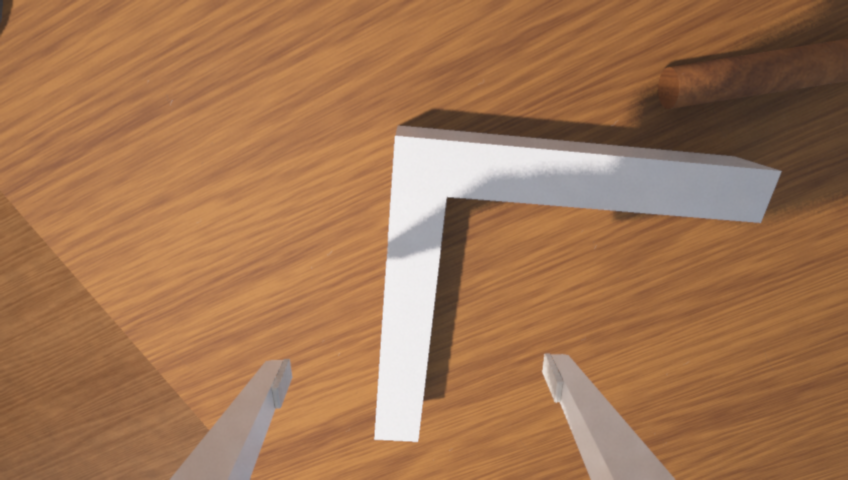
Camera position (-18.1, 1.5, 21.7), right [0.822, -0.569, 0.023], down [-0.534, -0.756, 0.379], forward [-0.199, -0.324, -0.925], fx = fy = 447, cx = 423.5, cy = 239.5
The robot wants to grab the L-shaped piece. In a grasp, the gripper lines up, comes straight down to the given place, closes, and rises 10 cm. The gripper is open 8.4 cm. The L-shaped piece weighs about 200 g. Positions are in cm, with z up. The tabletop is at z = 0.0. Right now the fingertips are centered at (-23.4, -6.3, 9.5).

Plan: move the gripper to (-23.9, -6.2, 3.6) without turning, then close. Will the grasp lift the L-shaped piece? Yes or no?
No

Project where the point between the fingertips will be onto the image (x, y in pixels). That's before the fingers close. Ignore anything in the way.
(406, 285)

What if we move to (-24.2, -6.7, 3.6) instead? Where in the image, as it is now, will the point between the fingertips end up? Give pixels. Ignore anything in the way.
(409, 296)

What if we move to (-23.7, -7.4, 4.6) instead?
(426, 313)
